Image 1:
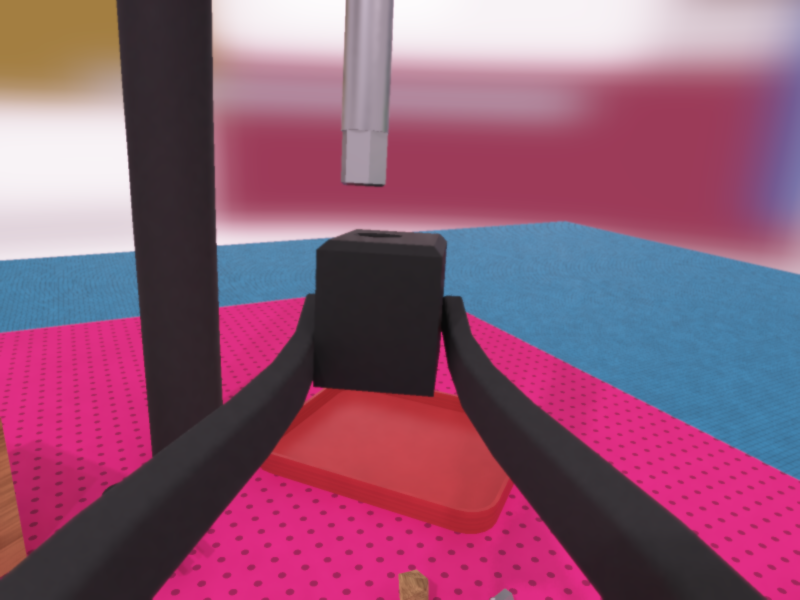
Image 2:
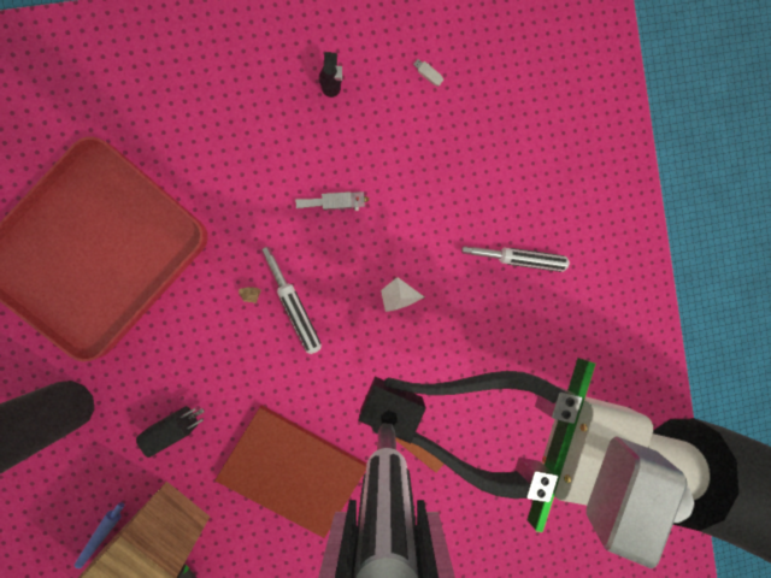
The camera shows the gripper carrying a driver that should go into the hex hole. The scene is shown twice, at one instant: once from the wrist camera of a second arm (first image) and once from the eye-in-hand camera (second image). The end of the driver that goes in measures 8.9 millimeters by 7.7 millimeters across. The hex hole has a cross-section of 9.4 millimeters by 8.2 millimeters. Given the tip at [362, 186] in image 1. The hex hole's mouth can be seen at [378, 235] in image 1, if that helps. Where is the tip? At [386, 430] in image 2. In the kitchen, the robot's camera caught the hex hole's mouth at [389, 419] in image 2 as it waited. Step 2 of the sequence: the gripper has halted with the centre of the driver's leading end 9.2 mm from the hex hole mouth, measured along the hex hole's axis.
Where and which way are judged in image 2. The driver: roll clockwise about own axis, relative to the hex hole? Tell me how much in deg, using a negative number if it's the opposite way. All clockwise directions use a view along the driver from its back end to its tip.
-22.5
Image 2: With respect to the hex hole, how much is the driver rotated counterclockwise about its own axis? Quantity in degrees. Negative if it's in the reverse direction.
22.5
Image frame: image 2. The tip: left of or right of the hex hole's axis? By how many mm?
left, 1 mm
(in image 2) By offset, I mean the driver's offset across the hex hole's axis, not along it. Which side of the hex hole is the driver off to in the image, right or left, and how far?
Left, 1 mm
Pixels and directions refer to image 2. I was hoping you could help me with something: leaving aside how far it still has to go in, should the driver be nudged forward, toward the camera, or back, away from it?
forward
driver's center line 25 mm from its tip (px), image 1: [368, 47]
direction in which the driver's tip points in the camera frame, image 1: [-0.05, 0.98, 0.19]
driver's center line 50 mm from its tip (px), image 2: [386, 473]
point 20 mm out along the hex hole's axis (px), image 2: [389, 431]
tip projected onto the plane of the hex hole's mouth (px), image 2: [386, 424]
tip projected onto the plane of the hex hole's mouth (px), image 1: [361, 234]
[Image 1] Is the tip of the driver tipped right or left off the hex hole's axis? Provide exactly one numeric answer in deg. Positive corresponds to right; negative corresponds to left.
0.0
